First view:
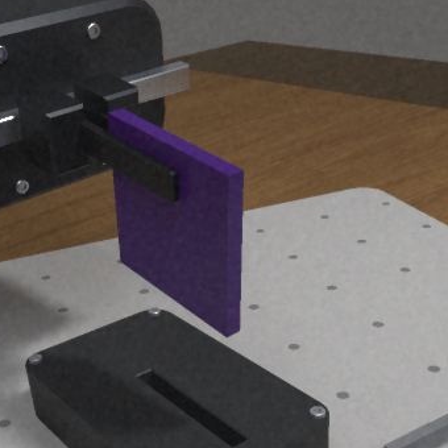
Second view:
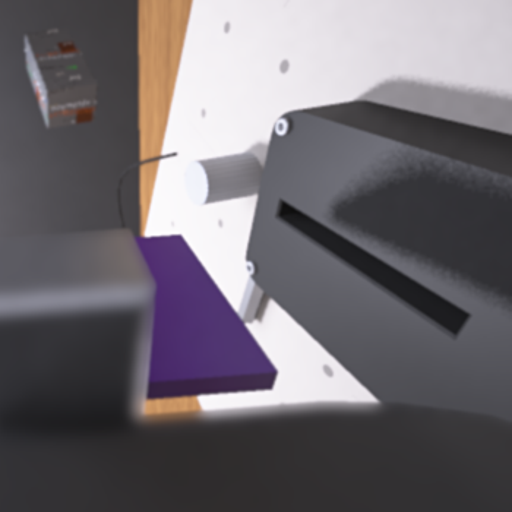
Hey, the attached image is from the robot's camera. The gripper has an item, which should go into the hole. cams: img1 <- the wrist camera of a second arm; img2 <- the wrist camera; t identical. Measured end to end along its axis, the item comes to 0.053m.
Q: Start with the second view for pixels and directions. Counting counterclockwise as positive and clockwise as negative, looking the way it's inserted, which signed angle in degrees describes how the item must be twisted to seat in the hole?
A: -3°
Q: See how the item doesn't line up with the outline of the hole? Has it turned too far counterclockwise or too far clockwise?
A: counterclockwise
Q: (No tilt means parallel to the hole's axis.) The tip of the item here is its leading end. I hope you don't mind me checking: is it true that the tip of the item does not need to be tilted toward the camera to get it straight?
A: Yes
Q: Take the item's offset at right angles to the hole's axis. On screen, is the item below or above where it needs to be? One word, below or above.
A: below
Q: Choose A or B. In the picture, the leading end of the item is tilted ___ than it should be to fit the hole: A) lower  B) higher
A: A
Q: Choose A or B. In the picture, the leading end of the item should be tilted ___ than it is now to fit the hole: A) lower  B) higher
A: B
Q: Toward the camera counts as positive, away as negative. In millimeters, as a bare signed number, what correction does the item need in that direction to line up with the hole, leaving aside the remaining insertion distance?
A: -1
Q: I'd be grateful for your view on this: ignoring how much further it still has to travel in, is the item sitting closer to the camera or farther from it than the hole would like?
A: closer
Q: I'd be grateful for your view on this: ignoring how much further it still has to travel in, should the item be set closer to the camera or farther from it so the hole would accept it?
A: farther
